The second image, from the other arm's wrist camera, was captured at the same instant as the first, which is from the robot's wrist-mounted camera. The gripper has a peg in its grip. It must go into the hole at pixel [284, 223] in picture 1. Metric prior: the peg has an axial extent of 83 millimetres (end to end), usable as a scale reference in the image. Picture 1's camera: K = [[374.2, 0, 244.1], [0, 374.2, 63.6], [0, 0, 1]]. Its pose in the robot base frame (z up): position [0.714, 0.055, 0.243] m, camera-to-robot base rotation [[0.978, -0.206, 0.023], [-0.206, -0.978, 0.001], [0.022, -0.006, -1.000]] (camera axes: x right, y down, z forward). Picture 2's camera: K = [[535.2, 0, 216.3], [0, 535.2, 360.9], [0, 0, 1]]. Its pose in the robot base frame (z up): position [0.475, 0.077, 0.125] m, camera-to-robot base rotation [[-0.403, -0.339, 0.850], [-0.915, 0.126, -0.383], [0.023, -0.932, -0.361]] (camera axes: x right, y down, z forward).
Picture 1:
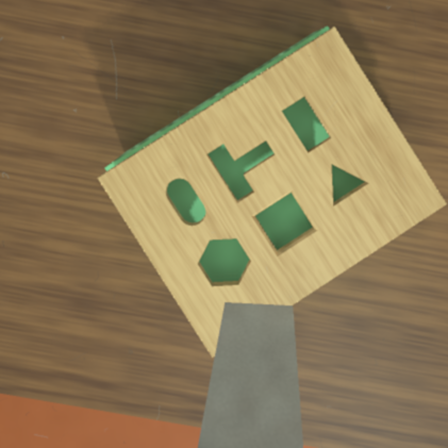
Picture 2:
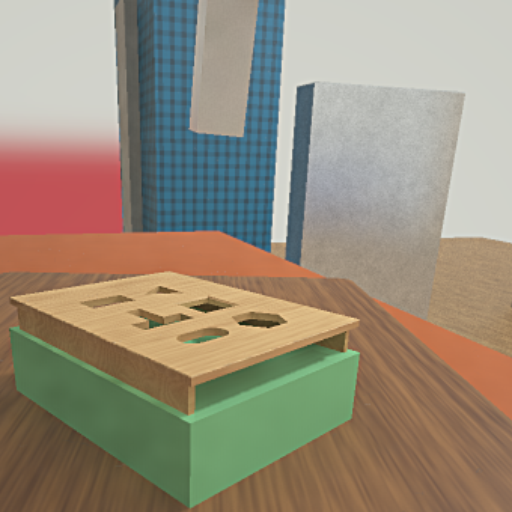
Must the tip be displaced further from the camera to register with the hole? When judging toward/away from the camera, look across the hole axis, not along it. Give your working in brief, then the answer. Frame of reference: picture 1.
Picture 1: tip at (258, 336), hole at (284, 223)
Picture 2: tip at (215, 133), hole at (206, 303)
Let g be the gap along the axis, d the offset away from picture 1's camera, and s the offset to the right in picture 1
s ≈ -17.5 mm
In picture 1 it looks 26.7 mm out along the axis: 0.4 g + 0.91 d + 0.1 s = 26.7
In picture 2 it looks 73.1 mm out along the axis: 0.97 g + 0.1 d + 0.24 s = 73.1
Solving: g = 80.1 mm, d = -3.9 mm
So: yes
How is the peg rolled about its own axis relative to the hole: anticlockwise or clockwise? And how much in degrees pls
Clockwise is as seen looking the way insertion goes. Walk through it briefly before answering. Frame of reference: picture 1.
Across its tip, its midline runs from (225, 334) to (292, 338)
Matched to the hole, that would run from (230, 352) to (287, 320)
So it's rolled about 32° clockwise
So: 32° clockwise
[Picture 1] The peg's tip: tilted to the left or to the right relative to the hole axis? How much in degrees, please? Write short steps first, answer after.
Tip at (258, 336)
20 mm back along its center line: (255, 401)
If it were straight, that would be at (263, 397)
The difference has a component of 9.1 px to the left
At about 4.21 px/mm, that's 9.1 / 4.21 = 2.2 mm
Its tail end leans asin(2.2 / 20) = 6° that way, so its tip points to the right
So: 6° right
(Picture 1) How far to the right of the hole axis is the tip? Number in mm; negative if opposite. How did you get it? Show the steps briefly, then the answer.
Tip at (258, 336), hole at (284, 223)
Gap along the axis ≈ 80.5 mm
Pushed straight in, it lands at (249, 221)
Its miss has a component of 34.6 px to the left
Scale that way ≈ 1.97 px/mm
Offset = 34.6 / 1.97 = 17.6 mm
So: -17.6
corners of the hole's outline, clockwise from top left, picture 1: (254, 216), (291, 192), (315, 229), (277, 254)
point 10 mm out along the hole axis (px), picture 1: (287, 232)
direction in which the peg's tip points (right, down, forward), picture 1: [0.08, -0.05, 1.00]
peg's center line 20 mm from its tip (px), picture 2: (220, 81)
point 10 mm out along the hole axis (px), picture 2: (206, 284)
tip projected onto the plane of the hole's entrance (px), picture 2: (211, 313)
